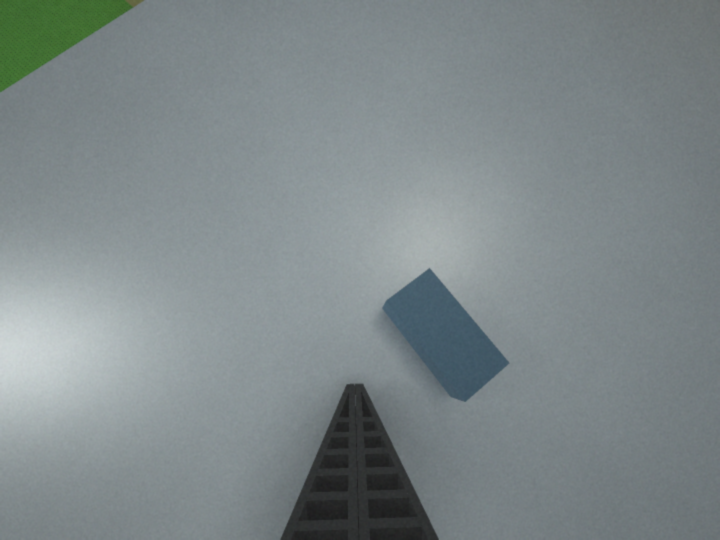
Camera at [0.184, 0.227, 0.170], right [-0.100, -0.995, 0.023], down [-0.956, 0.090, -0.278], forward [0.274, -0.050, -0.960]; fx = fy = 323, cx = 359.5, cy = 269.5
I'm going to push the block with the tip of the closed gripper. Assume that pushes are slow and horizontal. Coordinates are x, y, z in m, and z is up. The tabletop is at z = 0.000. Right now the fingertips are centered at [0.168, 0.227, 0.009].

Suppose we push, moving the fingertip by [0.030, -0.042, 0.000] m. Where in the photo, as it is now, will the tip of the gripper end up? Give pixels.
[433, 327]

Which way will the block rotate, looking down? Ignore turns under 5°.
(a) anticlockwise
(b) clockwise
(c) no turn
b
